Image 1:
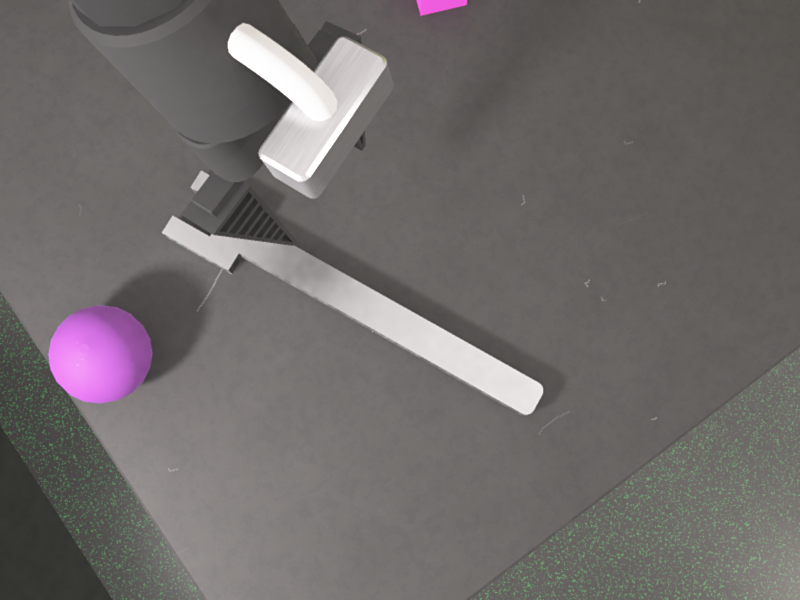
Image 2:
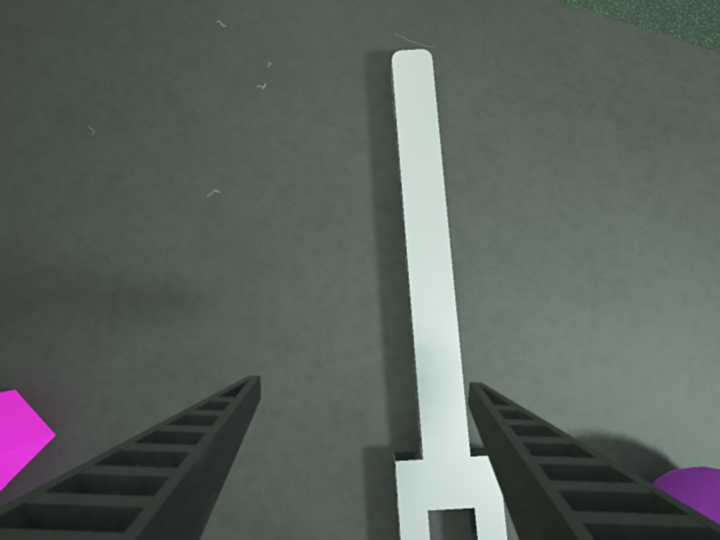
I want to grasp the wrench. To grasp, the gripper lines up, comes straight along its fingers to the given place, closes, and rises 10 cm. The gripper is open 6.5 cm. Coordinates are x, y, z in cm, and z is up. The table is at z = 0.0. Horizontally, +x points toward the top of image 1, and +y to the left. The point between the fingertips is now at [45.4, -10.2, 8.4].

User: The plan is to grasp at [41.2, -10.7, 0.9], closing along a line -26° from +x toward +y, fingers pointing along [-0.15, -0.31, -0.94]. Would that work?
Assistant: Yes.
